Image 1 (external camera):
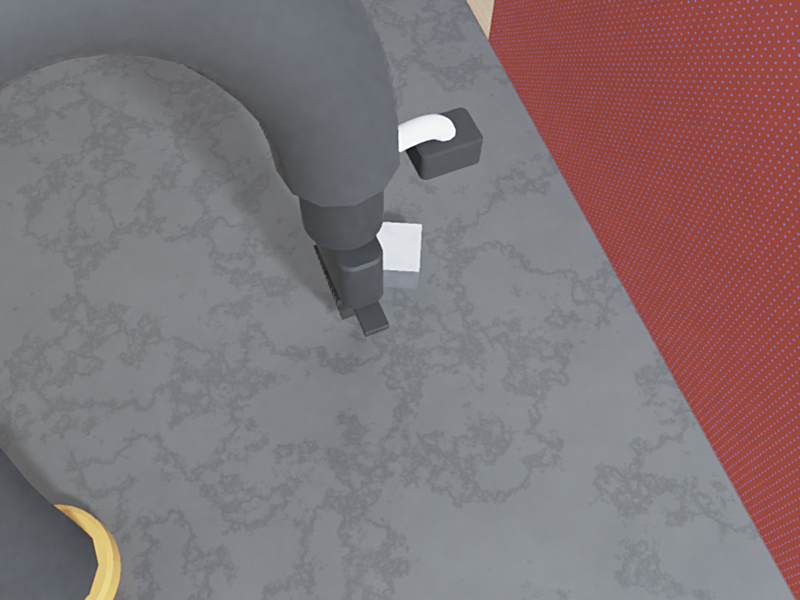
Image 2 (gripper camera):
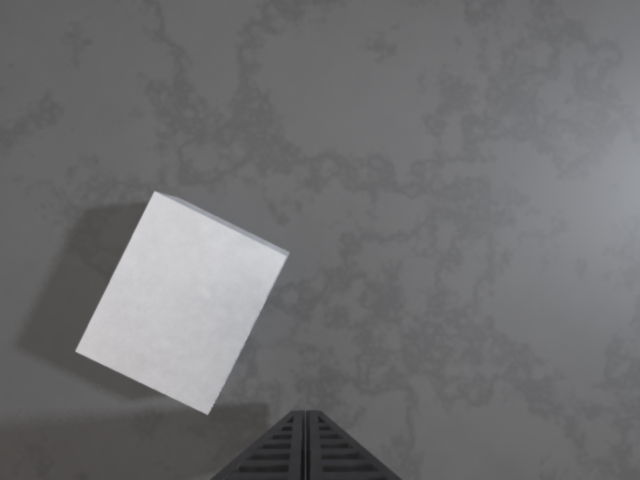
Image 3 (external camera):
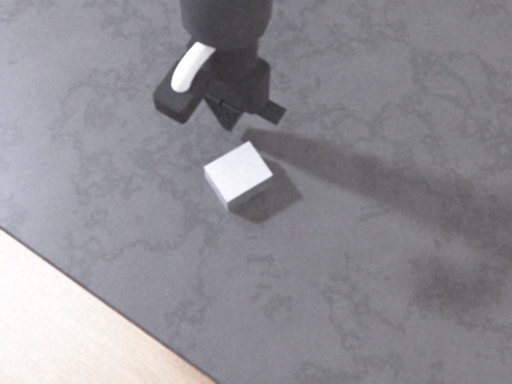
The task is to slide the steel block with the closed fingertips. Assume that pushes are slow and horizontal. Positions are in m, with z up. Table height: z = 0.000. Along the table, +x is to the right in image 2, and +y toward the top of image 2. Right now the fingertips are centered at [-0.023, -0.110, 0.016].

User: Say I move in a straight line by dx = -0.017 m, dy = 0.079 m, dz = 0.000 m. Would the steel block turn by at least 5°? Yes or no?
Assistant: Yes

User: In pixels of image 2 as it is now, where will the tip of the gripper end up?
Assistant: [253, 196]
